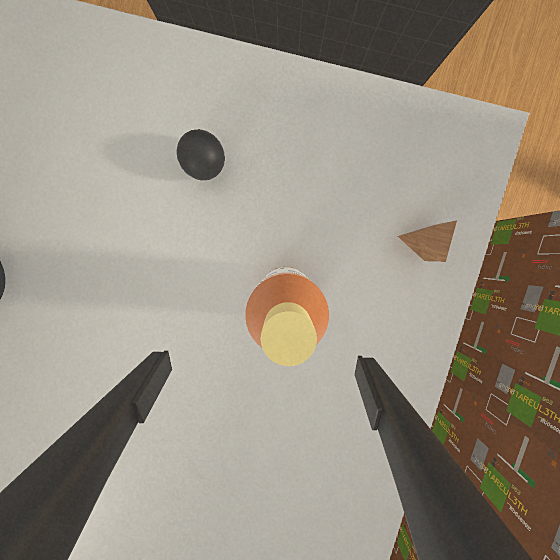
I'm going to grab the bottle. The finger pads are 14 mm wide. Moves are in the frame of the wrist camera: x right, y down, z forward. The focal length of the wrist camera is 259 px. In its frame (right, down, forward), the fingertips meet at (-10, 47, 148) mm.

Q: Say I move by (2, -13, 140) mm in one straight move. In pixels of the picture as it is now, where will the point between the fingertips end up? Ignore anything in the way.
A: (272, 310)

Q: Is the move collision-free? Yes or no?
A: Yes

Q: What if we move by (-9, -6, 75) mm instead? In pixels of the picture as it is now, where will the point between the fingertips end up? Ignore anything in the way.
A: (257, 328)

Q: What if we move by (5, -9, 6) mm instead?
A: (272, 344)
